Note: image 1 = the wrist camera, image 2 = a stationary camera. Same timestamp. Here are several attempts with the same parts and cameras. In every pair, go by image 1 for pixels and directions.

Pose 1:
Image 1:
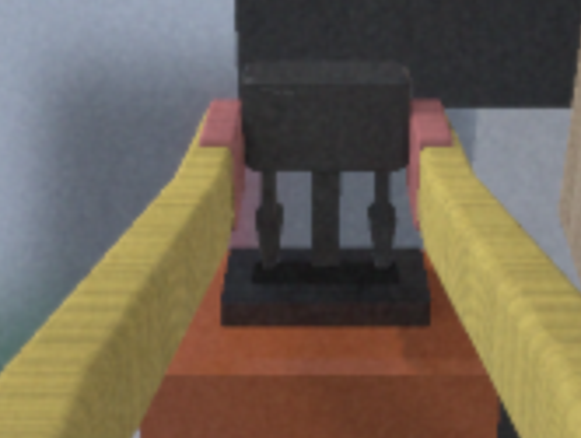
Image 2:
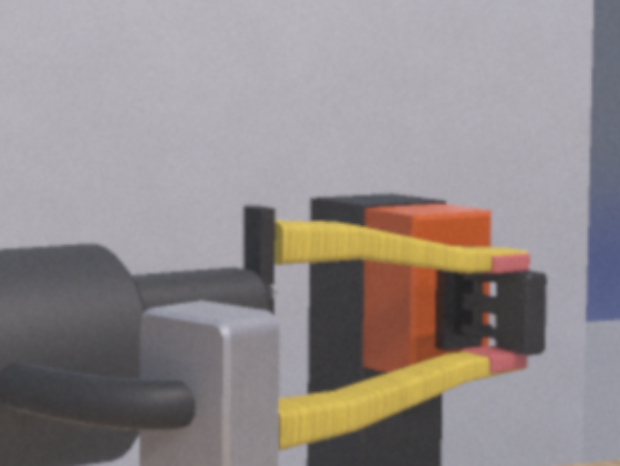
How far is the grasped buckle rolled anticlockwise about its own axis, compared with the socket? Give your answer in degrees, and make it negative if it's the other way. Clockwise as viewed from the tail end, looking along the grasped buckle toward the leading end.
0

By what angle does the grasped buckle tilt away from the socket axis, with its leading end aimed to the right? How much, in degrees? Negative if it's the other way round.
0

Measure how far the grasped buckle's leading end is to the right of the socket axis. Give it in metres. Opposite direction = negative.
0.0000

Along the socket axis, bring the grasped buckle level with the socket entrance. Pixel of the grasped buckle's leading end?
(325, 273)

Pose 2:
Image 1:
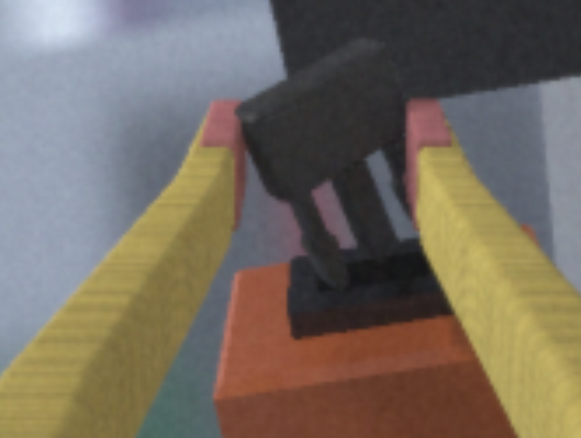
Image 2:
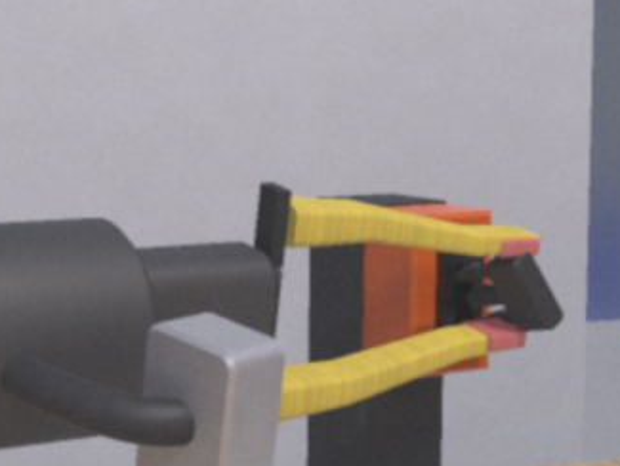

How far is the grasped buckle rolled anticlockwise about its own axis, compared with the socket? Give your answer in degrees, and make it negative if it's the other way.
29

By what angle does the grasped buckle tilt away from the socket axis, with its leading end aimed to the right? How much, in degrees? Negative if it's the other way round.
11

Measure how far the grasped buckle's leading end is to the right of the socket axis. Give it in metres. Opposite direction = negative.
-0.0010

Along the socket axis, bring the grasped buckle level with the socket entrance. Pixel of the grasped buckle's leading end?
(382, 262)

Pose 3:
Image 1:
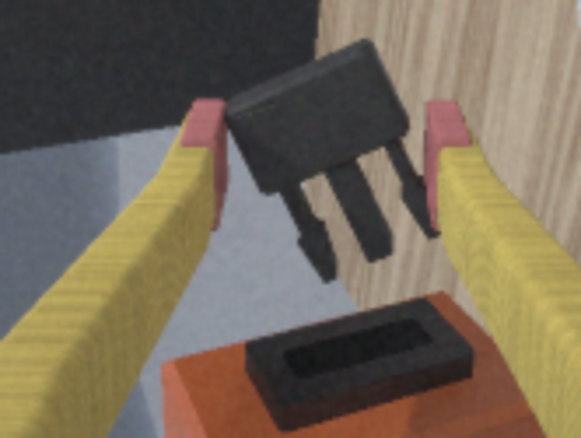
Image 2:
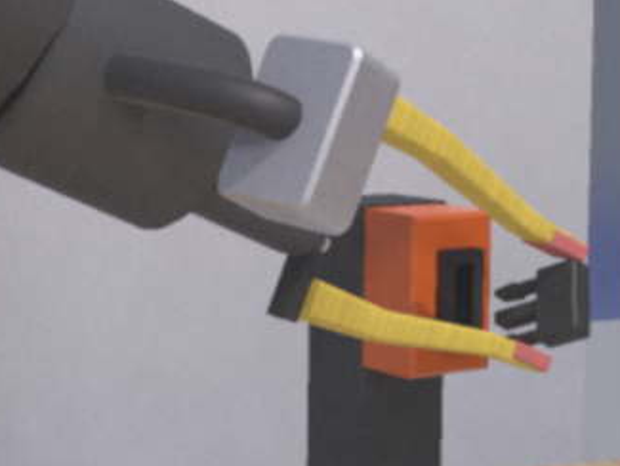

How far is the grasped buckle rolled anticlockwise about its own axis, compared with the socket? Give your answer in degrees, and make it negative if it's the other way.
-25

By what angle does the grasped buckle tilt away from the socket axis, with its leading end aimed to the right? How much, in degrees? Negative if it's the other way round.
26

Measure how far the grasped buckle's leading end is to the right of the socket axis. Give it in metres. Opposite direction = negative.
0.0042

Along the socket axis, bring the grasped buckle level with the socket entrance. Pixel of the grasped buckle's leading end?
(380, 325)

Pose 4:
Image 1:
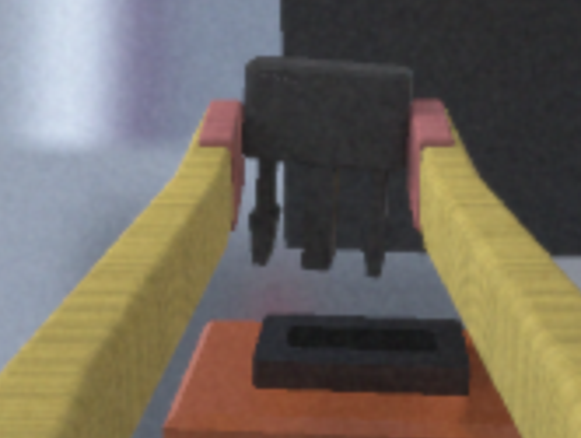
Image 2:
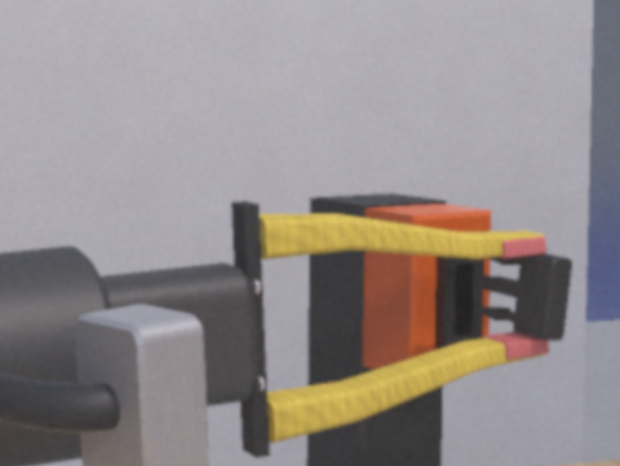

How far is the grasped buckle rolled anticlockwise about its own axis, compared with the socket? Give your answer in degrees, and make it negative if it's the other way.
-5

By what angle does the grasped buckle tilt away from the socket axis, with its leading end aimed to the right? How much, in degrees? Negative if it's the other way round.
-3

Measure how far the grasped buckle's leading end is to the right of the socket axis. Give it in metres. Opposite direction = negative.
-0.0086

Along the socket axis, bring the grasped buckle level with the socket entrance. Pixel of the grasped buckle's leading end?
(317, 335)
